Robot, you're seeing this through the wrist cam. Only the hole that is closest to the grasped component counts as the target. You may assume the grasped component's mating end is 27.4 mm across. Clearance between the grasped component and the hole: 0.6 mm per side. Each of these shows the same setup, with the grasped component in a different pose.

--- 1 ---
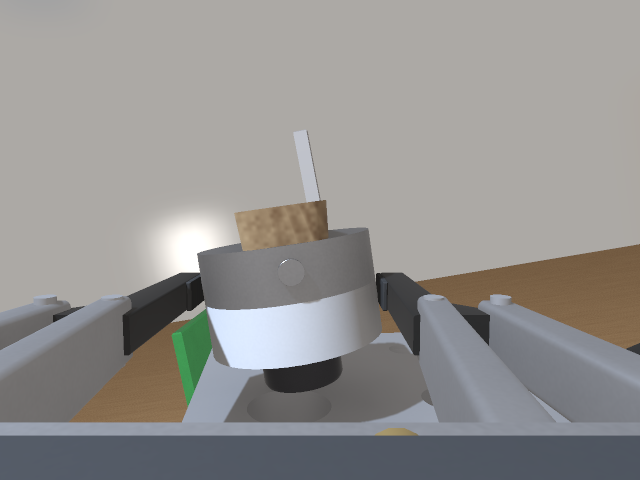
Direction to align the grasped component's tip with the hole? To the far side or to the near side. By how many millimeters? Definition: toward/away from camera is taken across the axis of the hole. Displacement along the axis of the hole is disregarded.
near side, 5 mm

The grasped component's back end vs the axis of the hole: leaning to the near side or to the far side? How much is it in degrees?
far side, 1°

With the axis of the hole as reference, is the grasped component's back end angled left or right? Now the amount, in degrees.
left, 8°

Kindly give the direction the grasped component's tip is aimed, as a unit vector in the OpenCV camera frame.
[0.14, 0.99, 0.07]

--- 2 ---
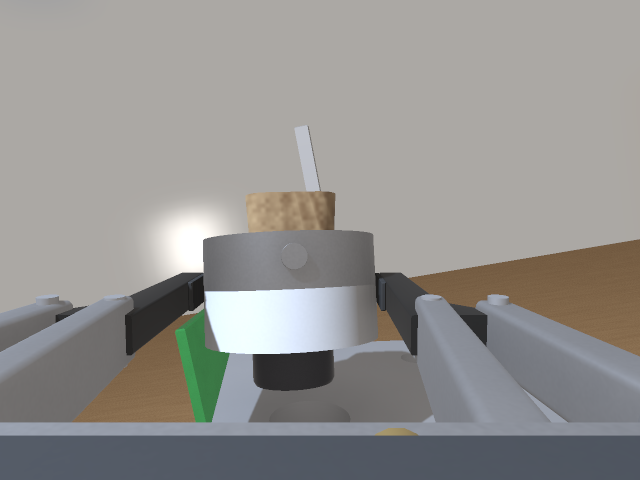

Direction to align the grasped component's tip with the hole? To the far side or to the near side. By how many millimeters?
far side, 5 mm

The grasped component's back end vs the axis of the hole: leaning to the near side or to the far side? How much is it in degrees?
far side, 9°

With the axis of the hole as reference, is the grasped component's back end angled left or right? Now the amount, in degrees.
left, 2°

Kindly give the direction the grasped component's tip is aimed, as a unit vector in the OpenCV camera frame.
[0.04, 1.00, -0.08]

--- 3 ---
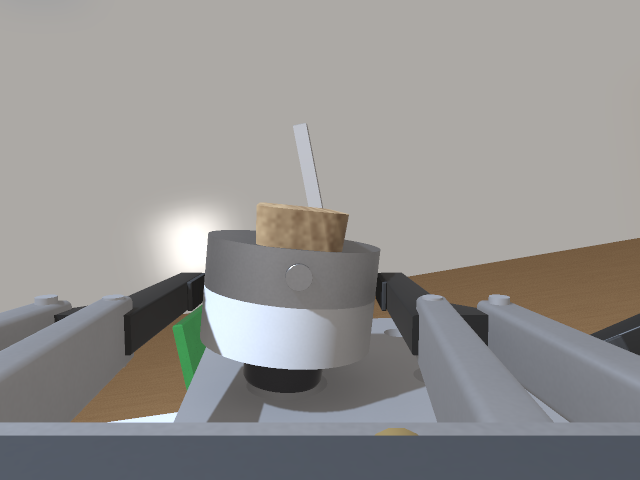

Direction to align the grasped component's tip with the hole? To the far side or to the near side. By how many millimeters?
far side, 2 mm

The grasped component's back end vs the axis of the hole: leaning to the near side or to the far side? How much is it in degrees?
near side, 1°

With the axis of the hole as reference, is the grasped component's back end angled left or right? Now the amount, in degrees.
right, 6°

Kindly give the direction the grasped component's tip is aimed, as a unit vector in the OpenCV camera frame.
[-0.10, 0.99, 0.08]

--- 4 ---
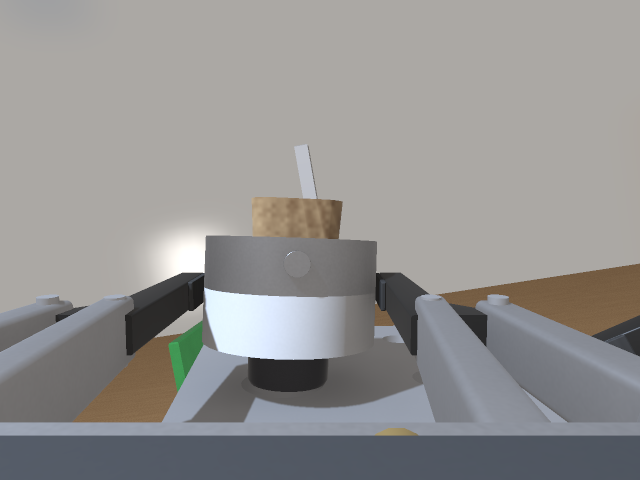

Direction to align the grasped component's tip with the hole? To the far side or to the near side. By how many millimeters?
far side, 2 mm

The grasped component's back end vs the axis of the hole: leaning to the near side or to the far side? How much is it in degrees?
far side, 3°

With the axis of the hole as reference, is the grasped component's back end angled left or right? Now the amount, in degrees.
right, 1°

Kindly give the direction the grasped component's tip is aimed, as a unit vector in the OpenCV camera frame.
[-0.03, 1.00, -0.02]

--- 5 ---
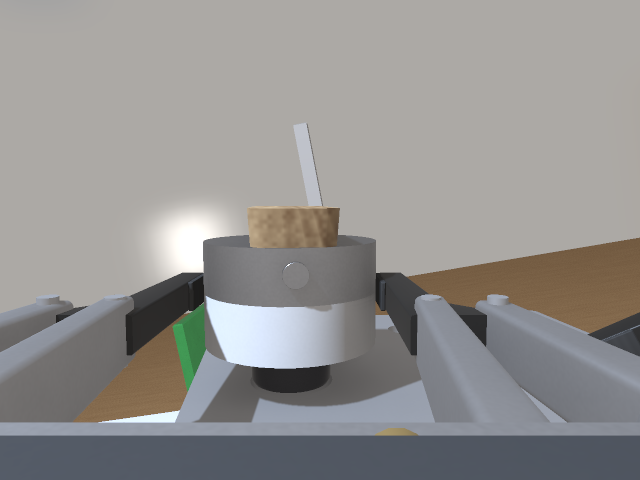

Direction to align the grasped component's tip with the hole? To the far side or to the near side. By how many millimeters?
0 mm

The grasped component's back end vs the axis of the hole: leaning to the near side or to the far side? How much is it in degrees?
0°

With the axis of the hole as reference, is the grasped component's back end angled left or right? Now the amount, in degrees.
0°

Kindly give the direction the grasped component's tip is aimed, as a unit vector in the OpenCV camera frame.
[0.00, 1.00, 0.08]

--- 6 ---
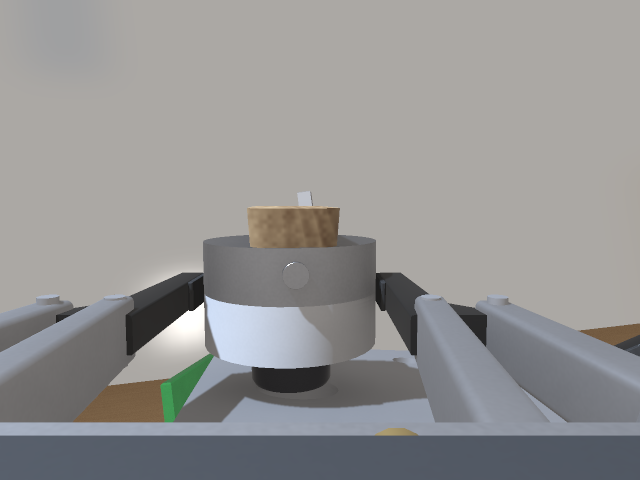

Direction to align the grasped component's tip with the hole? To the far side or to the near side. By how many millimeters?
near side, 2 mm

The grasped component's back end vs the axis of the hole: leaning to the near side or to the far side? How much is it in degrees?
near side, 9°

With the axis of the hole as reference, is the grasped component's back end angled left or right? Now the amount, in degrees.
left, 4°

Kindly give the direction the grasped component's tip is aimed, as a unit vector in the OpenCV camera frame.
[0.00, 1.00, 0.08]

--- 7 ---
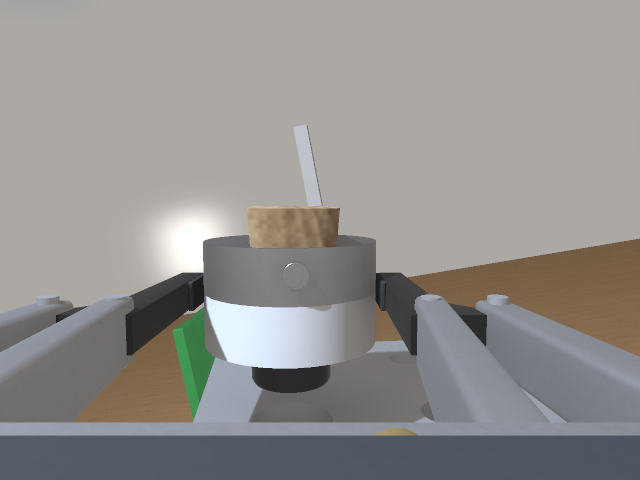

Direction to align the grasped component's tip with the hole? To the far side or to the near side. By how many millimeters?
near side, 2 mm

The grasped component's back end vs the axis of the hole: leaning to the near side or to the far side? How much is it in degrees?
0°

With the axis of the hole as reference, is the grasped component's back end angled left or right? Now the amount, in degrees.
0°

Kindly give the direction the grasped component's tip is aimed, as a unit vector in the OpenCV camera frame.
[0.00, 1.00, 0.08]
